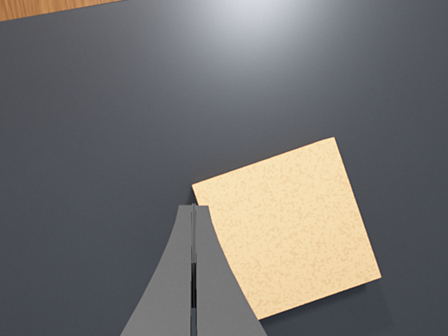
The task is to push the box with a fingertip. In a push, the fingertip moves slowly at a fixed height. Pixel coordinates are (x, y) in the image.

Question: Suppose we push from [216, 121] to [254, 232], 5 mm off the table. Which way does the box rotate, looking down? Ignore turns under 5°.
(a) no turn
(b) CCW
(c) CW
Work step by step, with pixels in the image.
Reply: In the image, it goes mostly down.
The center of mass is at [283, 229].
The push's line passes left of the center of mass.
Pushing down, left of the center of mass, turns it counterclockwise.
Answer: b
